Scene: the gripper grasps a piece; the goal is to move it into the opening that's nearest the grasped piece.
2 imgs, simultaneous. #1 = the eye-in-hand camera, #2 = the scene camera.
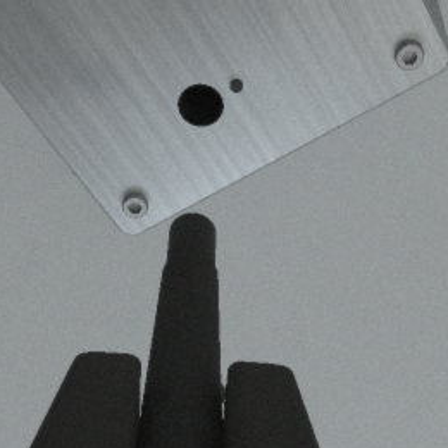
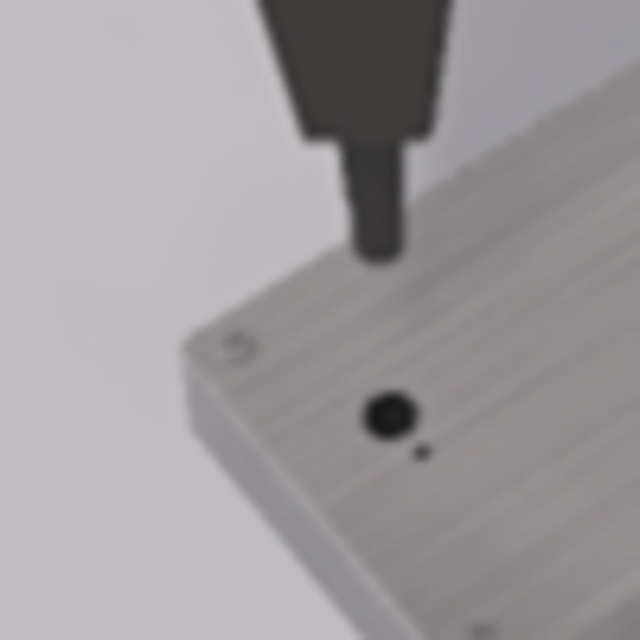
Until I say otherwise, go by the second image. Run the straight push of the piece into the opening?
Yes. It's lined up and straight, so push it straight in.
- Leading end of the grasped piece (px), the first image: (192, 231)
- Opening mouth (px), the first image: (200, 105)
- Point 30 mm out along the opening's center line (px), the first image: (193, 216)
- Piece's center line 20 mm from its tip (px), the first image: (186, 329)
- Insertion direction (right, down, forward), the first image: [0.00, -0.71, 0.70]
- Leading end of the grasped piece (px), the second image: (379, 244)
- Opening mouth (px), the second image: (390, 415)
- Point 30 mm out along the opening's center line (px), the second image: (380, 263)
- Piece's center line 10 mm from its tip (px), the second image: (375, 190)
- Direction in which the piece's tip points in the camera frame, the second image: [-0.04, 0.69, 0.72]
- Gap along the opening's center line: 34 mm
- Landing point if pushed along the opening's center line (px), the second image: (390, 415)
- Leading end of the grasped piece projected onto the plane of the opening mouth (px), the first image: (200, 105)
